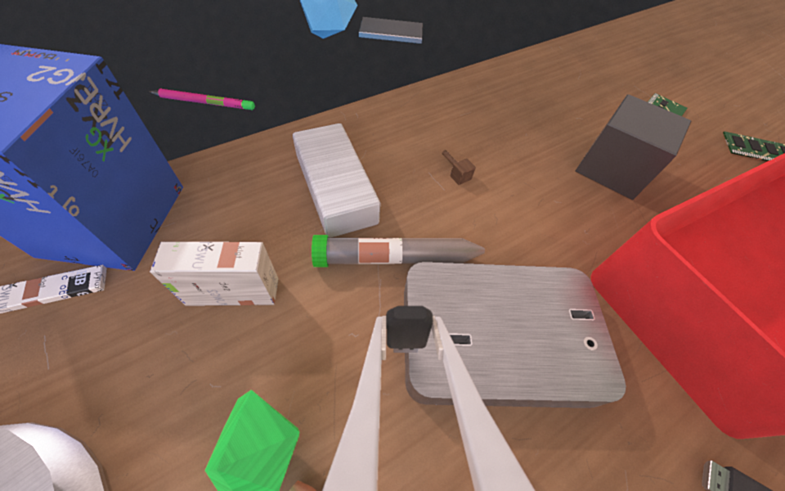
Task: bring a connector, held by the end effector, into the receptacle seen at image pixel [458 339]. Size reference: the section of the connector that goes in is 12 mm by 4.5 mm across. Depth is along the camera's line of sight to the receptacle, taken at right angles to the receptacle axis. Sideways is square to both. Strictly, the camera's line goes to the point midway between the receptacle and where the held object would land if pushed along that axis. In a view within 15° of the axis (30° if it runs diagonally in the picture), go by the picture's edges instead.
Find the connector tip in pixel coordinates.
x=405, y=348

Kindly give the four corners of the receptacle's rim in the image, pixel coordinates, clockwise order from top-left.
x=446, y=334, x=470, y=335, x=471, y=344, x=447, y=344

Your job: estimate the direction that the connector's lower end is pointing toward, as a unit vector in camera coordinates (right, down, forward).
[0.00, 0.54, 0.84]

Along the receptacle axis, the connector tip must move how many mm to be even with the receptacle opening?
9.9 mm

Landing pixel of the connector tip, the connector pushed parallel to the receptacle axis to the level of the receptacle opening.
x=403, y=353

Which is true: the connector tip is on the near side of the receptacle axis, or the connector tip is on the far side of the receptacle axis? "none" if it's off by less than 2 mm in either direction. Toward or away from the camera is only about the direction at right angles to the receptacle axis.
near side

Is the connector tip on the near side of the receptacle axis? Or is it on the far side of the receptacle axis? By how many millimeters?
22.4 mm to the near side

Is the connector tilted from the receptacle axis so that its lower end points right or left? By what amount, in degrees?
3 deg right
